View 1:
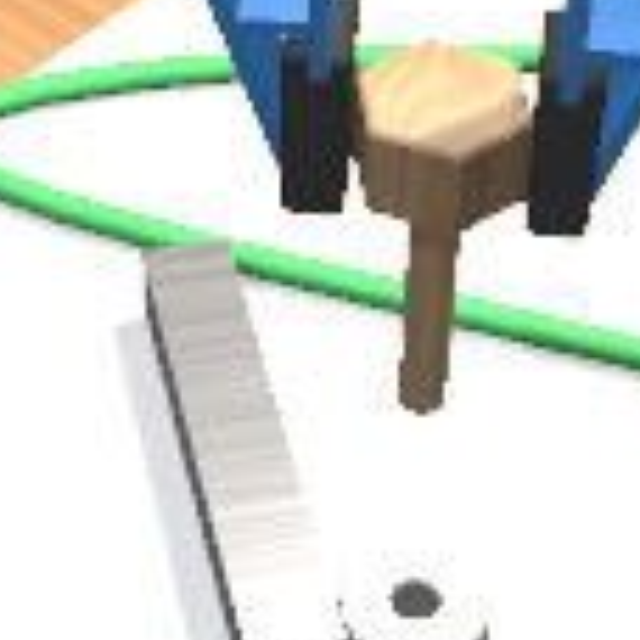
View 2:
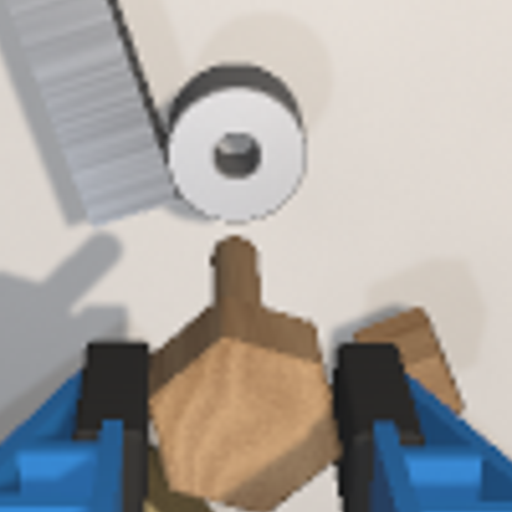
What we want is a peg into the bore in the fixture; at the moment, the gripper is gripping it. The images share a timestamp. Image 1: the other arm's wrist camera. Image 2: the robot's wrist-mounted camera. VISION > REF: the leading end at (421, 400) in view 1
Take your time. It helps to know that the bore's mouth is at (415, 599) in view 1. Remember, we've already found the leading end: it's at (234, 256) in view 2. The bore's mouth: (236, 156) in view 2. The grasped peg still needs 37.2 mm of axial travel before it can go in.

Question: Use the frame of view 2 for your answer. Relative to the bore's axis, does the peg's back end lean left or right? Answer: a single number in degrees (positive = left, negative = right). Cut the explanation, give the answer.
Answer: 0.0
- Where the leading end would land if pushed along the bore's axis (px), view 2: (228, 158)
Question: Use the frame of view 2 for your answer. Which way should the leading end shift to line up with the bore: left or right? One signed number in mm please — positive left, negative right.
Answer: -1
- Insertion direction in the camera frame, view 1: [-0.02, 0.52, 0.85]
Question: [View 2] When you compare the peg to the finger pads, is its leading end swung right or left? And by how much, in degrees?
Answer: 0.0 degrees
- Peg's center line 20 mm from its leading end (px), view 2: (238, 324)
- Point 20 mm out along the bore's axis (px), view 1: (424, 497)
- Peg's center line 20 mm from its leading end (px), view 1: (431, 272)
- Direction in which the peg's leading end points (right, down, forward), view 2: [0.00, -0.38, 0.92]
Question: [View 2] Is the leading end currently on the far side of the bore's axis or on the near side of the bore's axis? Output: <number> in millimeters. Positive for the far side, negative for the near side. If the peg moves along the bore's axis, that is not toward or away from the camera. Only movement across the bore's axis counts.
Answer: 0
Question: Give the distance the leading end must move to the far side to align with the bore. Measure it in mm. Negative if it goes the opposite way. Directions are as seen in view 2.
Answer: 0
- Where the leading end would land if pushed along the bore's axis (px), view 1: (406, 600)
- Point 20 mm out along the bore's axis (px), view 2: (240, 204)
